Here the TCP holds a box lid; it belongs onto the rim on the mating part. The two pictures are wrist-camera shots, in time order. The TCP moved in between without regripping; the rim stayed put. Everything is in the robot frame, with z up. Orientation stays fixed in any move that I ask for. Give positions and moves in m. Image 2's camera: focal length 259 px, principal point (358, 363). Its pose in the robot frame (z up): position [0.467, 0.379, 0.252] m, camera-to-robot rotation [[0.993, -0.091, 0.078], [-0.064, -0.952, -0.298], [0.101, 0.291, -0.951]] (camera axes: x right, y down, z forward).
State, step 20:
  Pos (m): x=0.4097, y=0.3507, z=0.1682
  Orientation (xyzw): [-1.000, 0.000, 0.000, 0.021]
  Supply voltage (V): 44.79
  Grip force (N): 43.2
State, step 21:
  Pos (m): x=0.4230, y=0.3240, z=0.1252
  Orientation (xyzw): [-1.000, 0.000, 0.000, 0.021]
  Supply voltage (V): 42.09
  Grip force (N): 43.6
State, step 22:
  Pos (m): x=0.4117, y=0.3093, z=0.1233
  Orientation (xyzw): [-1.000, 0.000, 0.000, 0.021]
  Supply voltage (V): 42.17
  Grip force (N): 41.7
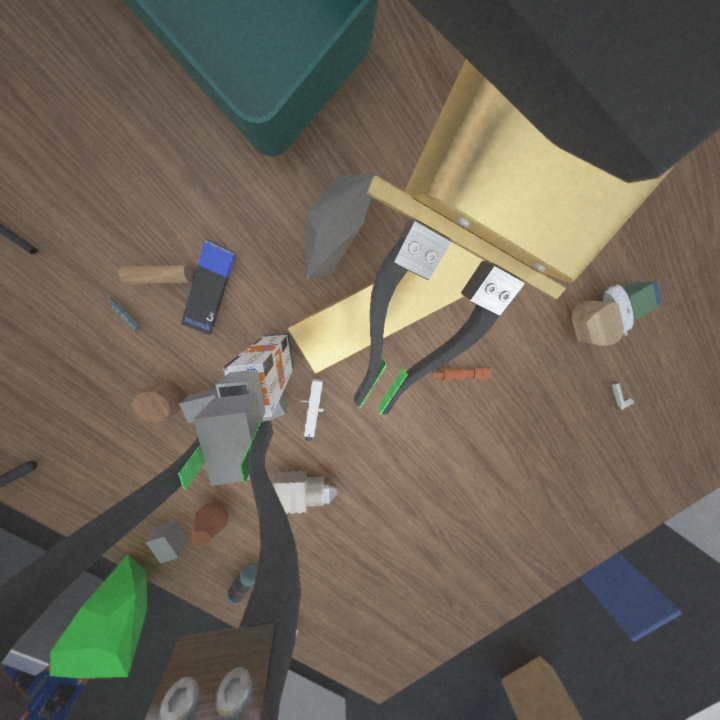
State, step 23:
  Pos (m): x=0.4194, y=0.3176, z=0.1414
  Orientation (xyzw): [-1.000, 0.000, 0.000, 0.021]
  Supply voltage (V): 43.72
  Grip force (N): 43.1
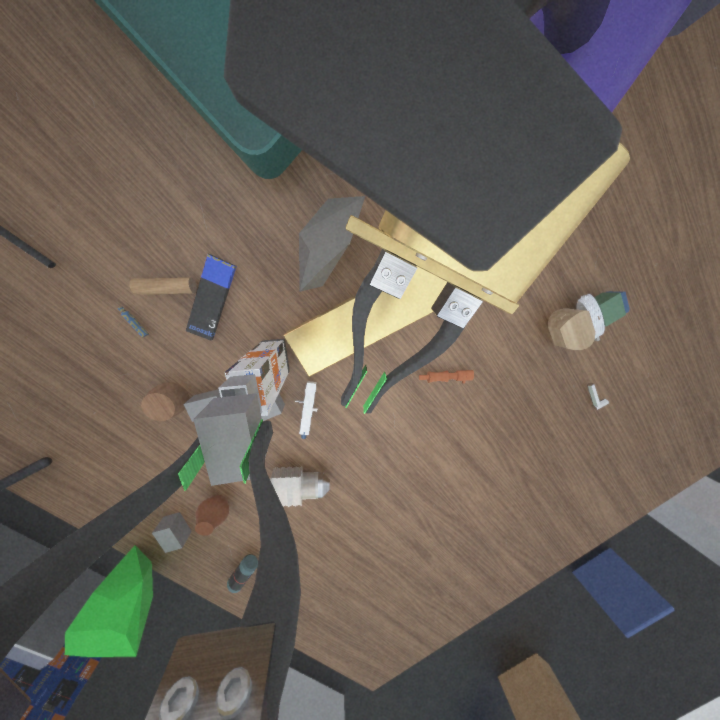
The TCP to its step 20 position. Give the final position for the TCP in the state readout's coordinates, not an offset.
x=0.4097, y=0.3507, z=0.1682
